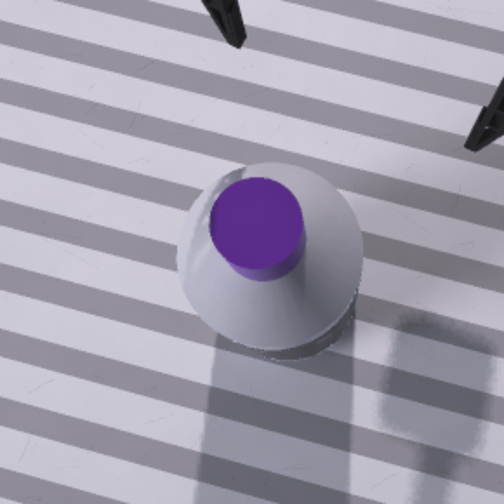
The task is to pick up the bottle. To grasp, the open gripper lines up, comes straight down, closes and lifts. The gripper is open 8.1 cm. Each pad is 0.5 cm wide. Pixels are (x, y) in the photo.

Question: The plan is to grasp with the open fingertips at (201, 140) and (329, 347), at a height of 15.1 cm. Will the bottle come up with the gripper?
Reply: Yes
